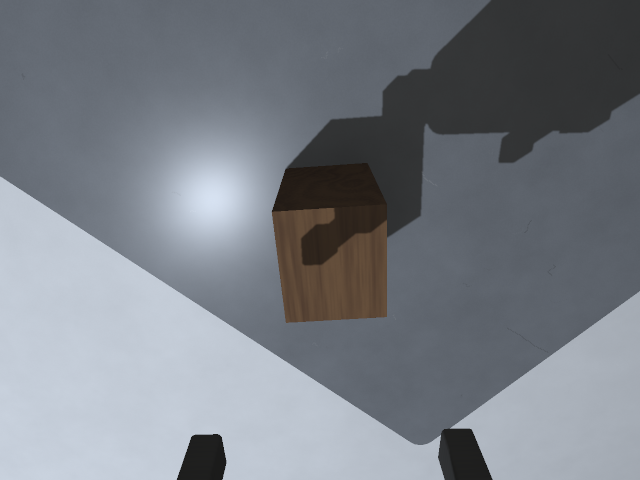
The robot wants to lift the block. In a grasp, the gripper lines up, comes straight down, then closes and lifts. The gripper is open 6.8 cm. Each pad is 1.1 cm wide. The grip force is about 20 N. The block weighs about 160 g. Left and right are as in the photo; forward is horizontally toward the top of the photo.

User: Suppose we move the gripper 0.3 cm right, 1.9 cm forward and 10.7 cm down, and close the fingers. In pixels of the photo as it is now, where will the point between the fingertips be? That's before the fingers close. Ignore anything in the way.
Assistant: (331, 246)

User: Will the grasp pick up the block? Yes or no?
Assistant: Yes
